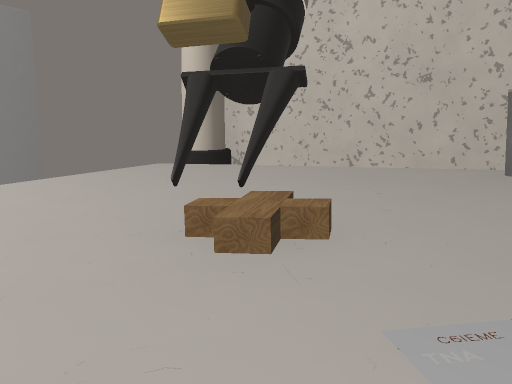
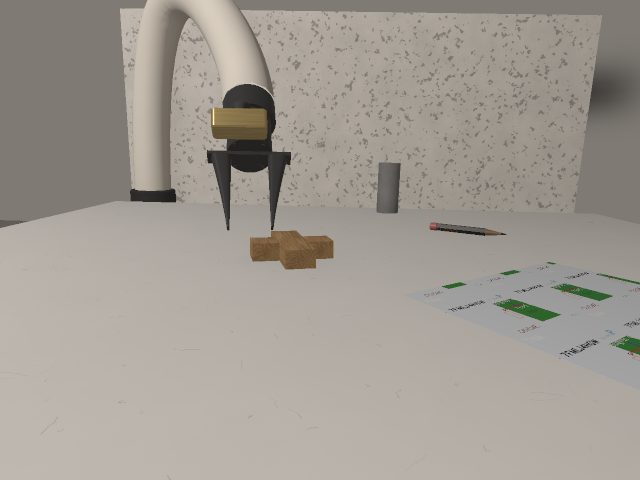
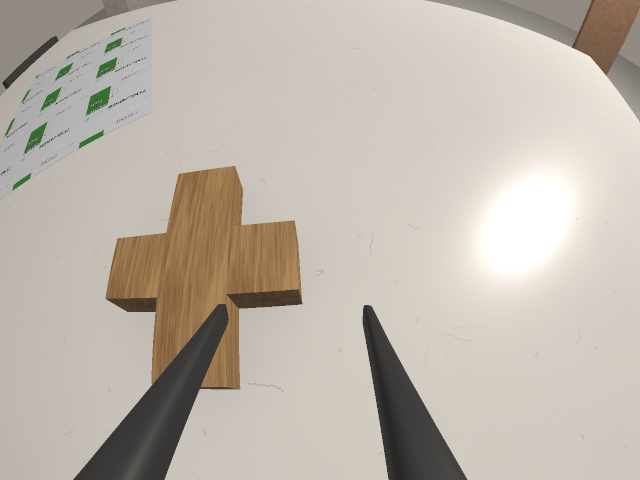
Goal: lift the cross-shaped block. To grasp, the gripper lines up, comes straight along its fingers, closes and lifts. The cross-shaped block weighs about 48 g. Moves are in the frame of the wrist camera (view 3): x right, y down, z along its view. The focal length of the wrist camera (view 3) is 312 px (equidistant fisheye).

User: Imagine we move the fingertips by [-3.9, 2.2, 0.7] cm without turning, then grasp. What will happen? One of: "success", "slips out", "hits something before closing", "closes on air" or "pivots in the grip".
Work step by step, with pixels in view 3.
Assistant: Open fingertips: [145, 355] and [250, 366]
Their height above the table: 1.0 cm
Way in: clear.
The fingers overlap it by 1.4 cm from their tips.
Width at the pads: 2.9 cm
Once gripped, the pads press on it head-on.
Weight: about 48 g
Center of mass: [201, 270]
The pads can hold that.
Answer: success
